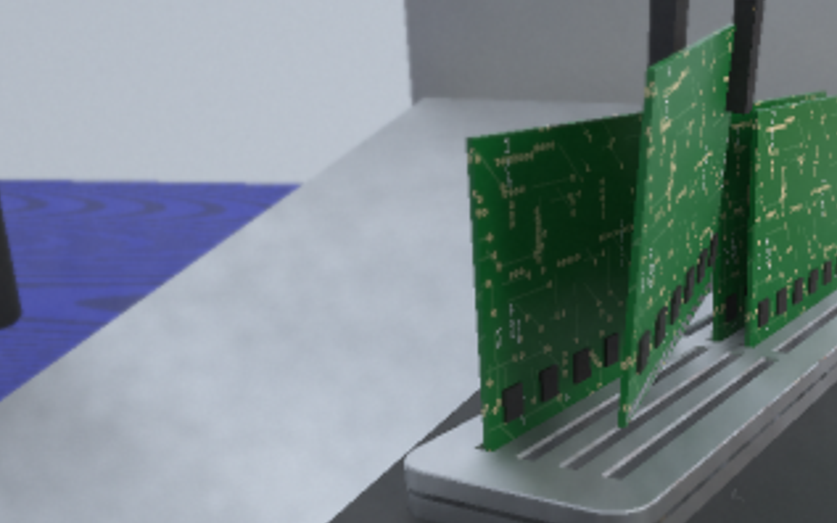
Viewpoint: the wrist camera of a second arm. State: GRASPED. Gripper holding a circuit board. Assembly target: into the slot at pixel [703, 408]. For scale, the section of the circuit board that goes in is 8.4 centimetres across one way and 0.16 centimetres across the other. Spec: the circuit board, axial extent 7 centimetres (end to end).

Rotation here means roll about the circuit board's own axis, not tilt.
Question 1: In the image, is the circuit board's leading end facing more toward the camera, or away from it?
away
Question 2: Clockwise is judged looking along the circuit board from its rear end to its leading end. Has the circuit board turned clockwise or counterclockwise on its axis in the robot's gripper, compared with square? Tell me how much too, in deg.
counterclockwise, 8°
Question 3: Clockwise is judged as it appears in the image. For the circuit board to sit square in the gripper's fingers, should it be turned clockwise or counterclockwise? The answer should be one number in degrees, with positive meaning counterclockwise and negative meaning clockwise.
-8
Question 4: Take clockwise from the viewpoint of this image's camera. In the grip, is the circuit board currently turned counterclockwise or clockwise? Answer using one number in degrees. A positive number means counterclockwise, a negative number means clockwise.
+8
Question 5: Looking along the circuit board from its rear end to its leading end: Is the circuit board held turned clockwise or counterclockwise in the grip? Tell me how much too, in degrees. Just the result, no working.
counterclockwise, 8°
